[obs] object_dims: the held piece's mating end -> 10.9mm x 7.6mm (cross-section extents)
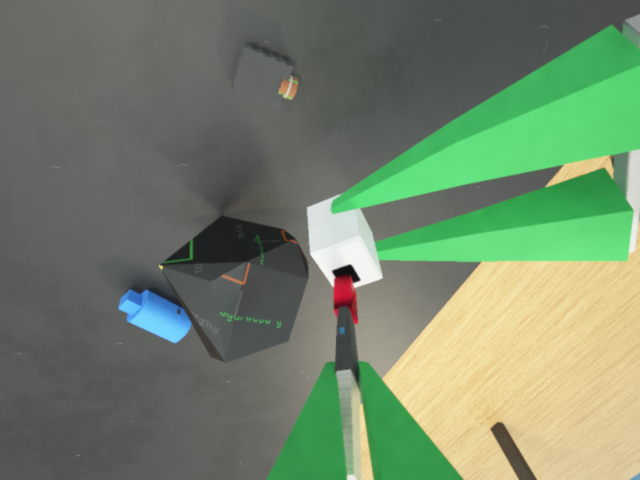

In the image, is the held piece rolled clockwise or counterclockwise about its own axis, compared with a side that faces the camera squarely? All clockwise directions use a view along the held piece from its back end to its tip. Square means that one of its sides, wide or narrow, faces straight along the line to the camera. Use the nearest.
counterclockwise

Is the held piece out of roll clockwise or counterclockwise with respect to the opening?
clockwise

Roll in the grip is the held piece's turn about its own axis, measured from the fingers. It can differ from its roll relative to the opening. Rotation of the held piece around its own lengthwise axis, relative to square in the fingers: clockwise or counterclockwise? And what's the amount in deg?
16° counterclockwise

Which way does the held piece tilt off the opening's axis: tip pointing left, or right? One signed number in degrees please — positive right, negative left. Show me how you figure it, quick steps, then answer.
Tip at (344, 281)
50 mm back along its center line: (348, 386)
If it were straight, that would be at (360, 390)
The difference has a component of 11.3 px left
At about 2.88 px/mm, that's 11.3 / 2.88 = 3.9 mm
Its back end leans asin(3.9 / 50) = 4° that way, so its tip points right
Answer: 4

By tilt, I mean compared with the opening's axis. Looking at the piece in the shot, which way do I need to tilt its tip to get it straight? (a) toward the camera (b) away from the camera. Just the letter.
a

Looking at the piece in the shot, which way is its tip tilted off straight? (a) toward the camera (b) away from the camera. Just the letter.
b
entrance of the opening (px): (346, 275)
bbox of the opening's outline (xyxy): [331, 263, 360, 286]
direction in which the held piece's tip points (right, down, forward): [0.02, -0.65, 0.76]
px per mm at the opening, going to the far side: 1.5
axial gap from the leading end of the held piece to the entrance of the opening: 1.8 mm
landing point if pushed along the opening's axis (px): (344, 278)
